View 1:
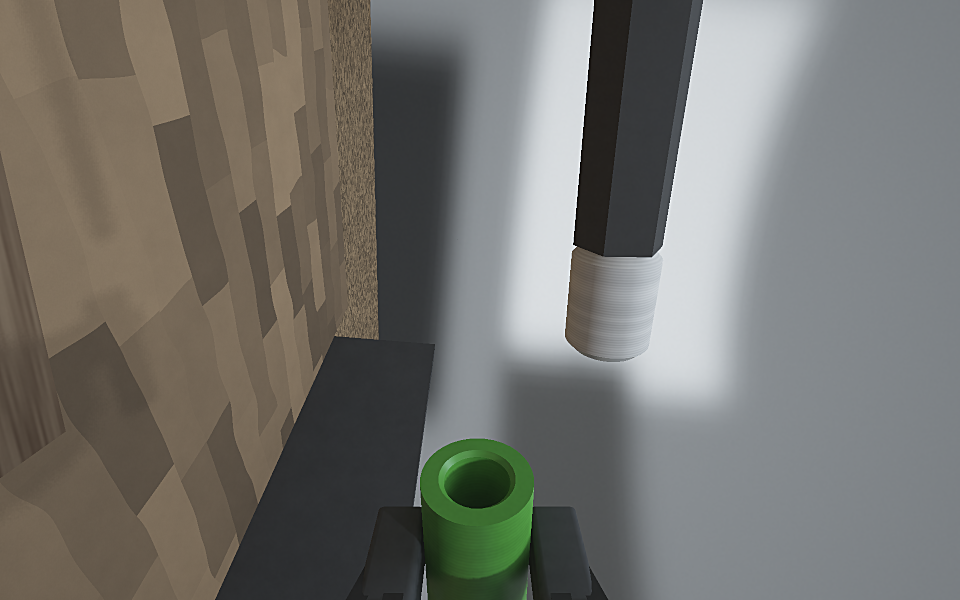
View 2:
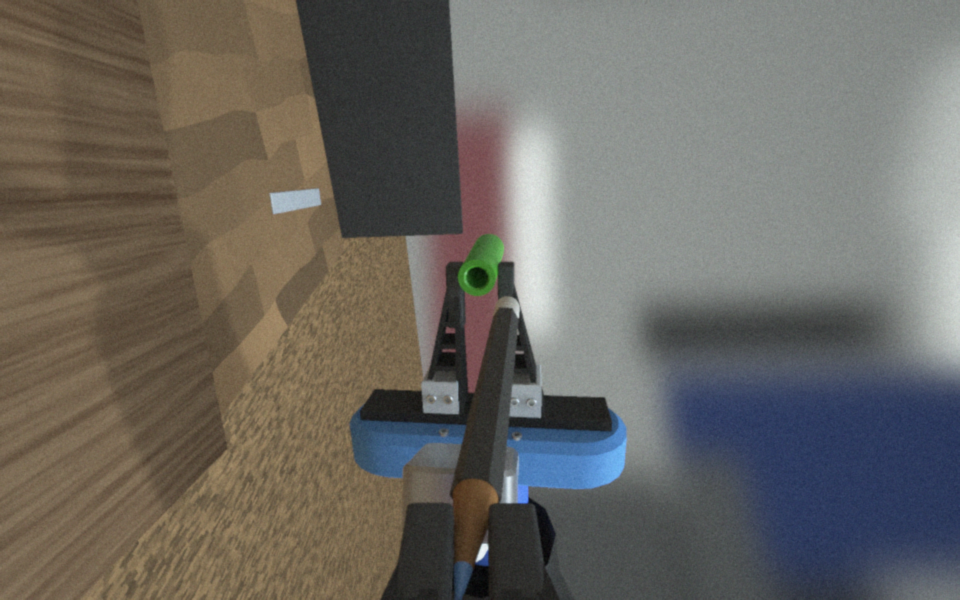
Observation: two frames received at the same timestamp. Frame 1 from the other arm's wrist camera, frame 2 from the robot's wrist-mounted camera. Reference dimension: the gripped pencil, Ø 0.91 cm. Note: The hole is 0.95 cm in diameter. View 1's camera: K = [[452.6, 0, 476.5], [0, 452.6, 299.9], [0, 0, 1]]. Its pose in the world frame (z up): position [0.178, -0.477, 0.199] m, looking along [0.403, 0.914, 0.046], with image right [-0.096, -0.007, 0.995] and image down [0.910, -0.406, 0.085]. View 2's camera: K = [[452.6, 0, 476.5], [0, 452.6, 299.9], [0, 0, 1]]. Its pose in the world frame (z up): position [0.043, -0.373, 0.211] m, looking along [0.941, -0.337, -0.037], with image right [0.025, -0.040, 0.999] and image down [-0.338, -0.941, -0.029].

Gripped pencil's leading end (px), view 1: (604, 346)
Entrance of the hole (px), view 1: (477, 477)
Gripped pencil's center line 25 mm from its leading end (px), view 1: (635, 103)
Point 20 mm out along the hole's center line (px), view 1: (477, 355)
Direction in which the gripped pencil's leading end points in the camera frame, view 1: [0.00, 0.92, 0.39]
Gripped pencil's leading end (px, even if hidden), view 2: (507, 307)
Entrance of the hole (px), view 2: (476, 278)
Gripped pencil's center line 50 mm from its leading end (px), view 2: (497, 368)
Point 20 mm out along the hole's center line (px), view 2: (470, 293)
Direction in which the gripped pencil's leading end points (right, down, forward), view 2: [0.12, -0.32, 0.94]
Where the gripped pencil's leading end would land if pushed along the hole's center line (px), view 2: (510, 287)
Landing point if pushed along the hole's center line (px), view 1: (584, 500)
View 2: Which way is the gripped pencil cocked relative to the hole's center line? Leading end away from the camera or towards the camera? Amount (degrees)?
Away, 1°
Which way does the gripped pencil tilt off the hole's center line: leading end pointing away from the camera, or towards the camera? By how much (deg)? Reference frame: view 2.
Away, 1°
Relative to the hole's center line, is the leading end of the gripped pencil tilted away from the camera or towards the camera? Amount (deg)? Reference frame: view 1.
Towards, 1°
